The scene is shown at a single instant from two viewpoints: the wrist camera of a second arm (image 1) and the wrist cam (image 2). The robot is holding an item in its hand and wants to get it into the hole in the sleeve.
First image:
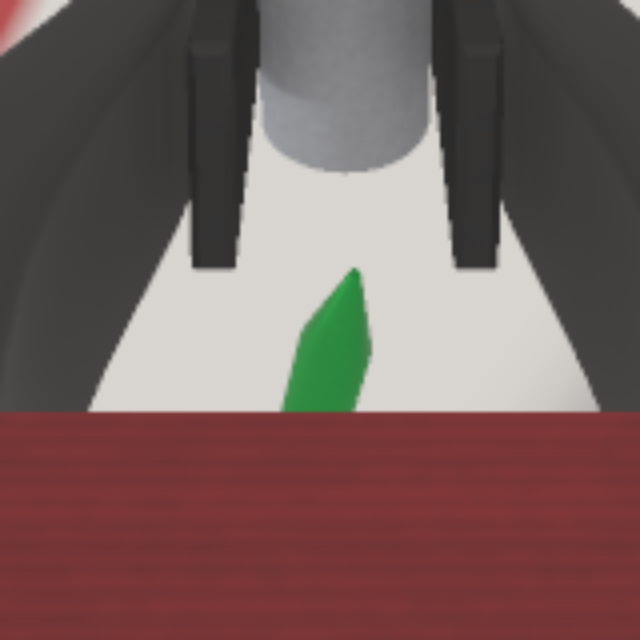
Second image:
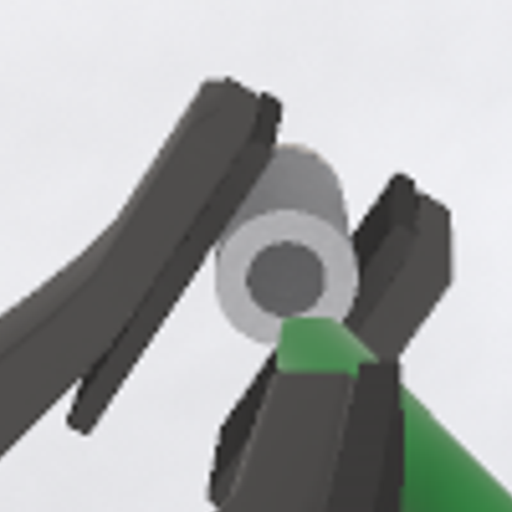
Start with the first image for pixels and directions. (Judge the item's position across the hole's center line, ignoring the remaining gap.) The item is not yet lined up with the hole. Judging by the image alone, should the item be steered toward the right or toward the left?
Toward the left

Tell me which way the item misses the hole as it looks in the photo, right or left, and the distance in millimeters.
Right, 0.8 millimeters

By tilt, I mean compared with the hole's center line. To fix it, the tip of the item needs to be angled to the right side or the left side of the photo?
It needs to be angled to the left side.

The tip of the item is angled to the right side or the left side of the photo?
It is angled to the right side.

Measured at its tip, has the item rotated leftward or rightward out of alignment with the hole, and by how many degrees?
Rightward, 10°

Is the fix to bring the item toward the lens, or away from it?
Toward the lens, 0.9 mm.

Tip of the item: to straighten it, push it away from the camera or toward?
Away
